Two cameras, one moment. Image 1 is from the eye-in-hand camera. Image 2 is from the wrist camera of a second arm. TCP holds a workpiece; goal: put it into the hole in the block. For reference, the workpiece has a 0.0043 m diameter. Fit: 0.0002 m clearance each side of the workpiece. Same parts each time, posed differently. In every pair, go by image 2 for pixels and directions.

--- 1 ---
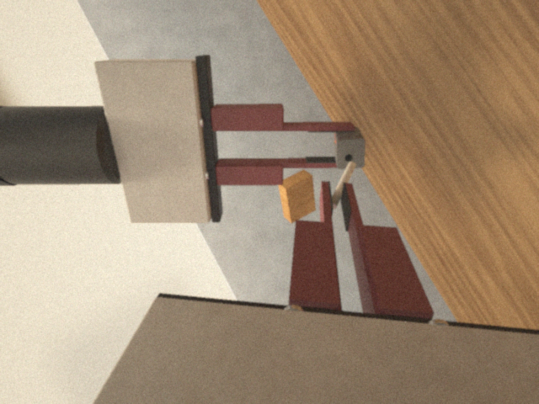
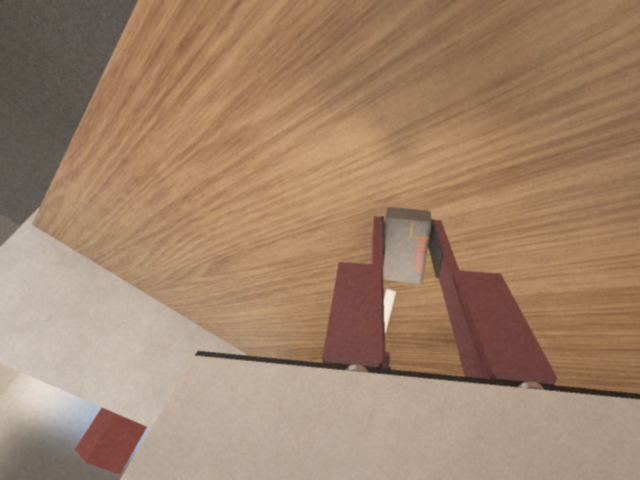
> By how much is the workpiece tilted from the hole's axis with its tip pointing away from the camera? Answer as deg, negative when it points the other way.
19

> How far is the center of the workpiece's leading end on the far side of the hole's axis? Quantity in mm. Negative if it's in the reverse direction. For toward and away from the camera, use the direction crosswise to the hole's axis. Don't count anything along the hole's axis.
1.1

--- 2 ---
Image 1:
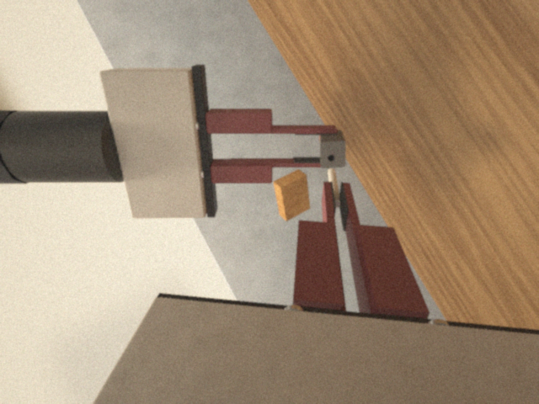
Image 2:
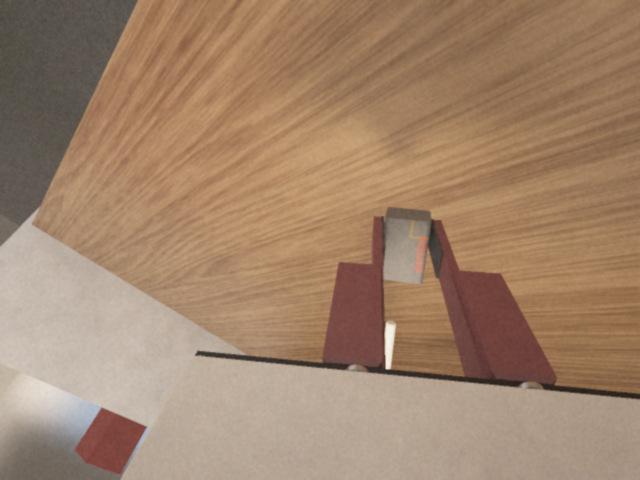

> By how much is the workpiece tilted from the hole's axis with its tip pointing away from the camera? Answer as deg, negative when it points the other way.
0

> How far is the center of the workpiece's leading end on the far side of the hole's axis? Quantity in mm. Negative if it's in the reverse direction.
-1.1

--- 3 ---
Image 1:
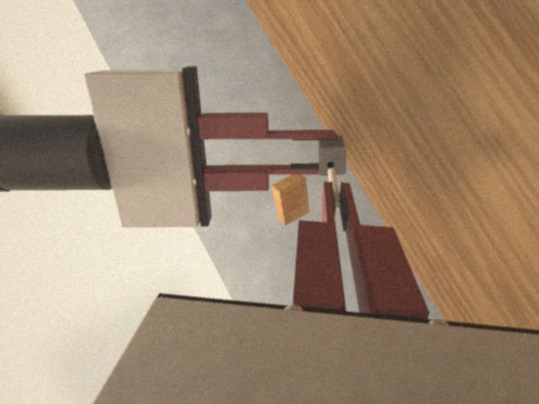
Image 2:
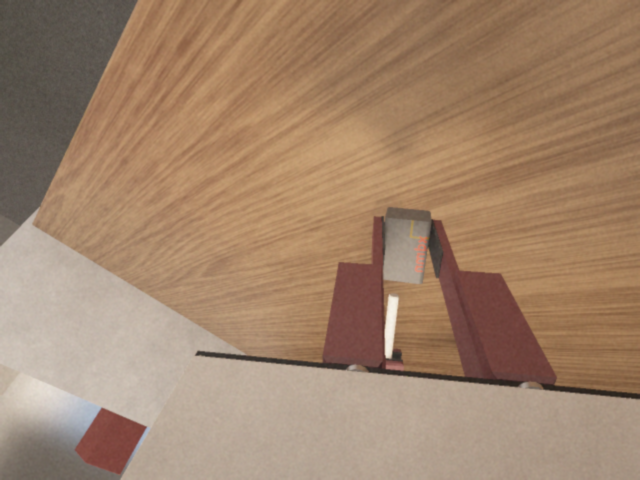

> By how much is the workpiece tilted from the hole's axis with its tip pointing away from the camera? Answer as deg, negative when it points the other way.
0

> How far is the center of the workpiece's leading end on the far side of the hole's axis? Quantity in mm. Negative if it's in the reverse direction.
0.0
